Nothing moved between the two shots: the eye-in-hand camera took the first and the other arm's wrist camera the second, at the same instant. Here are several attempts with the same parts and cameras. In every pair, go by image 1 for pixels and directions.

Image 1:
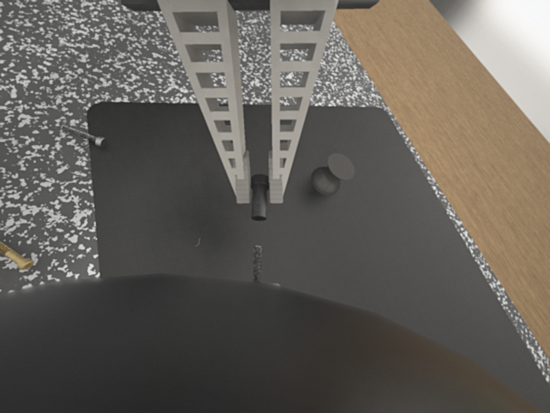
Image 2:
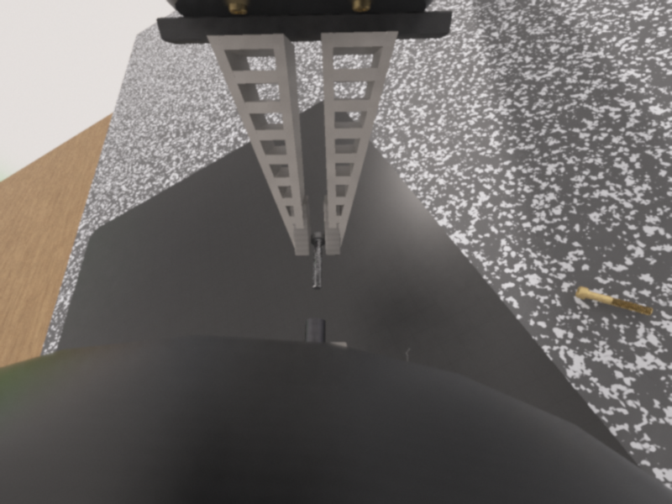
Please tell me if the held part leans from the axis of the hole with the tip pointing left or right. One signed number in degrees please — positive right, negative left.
0
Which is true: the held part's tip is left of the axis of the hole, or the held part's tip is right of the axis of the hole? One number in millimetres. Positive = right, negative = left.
0.0
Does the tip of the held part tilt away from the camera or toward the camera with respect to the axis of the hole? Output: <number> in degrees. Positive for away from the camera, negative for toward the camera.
0
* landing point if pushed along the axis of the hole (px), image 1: (258, 218)

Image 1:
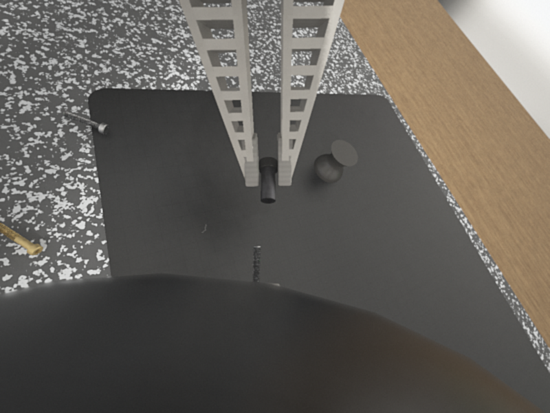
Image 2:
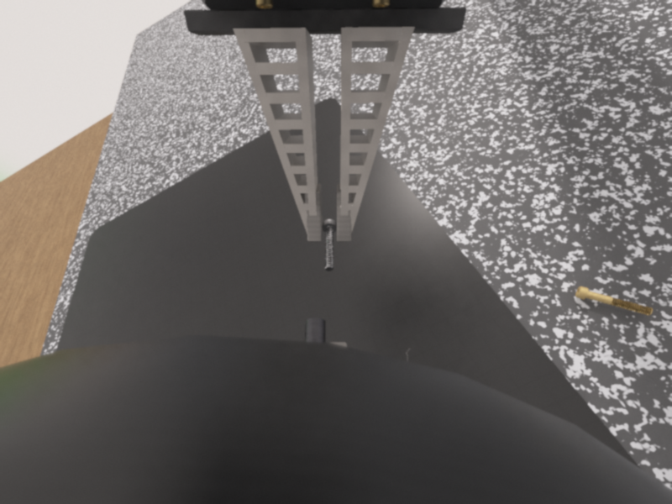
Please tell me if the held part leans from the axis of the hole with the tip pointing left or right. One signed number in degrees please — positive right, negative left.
0
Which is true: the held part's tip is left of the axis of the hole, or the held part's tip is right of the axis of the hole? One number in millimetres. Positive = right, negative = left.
-5.3
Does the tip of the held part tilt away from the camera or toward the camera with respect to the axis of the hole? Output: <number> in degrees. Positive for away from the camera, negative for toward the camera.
-4
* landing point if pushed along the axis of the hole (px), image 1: (258, 200)

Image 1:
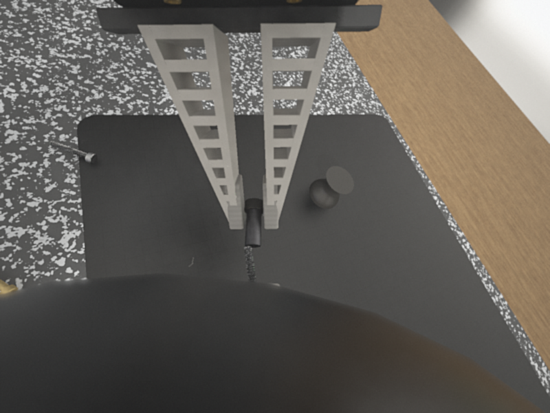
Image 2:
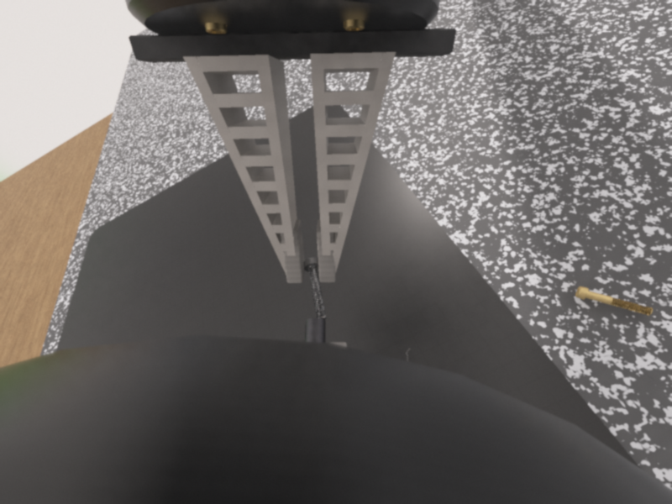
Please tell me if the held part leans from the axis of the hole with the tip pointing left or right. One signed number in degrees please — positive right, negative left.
-11
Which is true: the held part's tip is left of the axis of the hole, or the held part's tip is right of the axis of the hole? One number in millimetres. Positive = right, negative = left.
-2.4
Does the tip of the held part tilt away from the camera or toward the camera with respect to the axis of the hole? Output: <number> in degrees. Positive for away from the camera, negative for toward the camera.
2
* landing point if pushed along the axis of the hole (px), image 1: (247, 245)
